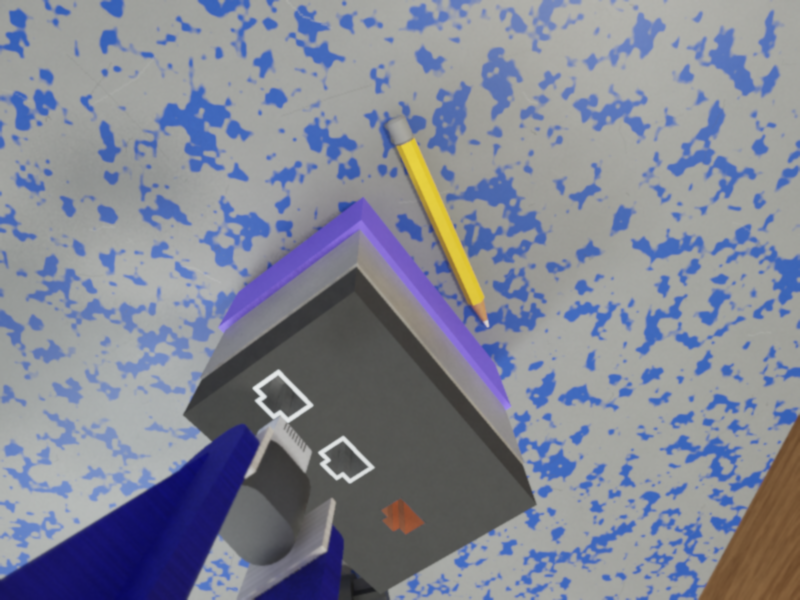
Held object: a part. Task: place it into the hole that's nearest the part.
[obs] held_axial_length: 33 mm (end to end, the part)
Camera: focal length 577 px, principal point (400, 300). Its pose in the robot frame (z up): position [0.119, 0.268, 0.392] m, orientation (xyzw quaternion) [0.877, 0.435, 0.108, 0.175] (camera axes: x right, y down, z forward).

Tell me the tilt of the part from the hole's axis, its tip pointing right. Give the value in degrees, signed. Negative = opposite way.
+5
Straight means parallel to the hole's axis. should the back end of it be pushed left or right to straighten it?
right
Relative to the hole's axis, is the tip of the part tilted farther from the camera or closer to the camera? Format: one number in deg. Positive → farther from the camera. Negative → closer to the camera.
+9
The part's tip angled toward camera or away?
away
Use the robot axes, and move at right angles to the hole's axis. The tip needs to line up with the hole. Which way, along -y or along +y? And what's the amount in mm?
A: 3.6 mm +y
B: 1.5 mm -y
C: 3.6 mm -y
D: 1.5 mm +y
C
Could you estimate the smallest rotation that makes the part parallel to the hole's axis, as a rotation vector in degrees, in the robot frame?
[4, 9, 0]
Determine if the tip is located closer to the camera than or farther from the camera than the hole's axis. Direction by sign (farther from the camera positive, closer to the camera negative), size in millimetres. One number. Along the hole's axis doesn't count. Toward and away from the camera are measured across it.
-2.1
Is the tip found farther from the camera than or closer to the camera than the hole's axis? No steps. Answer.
Closer
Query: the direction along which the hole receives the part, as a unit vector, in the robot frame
[0.00, 0.00, -1.00]
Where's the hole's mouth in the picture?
(283, 396)
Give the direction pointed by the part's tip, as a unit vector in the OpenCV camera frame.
[0.00, -0.24, 0.97]
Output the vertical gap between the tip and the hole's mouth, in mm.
20.5
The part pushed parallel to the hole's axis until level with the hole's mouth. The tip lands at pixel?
(296, 393)
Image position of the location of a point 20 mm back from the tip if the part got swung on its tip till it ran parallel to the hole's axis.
(271, 501)
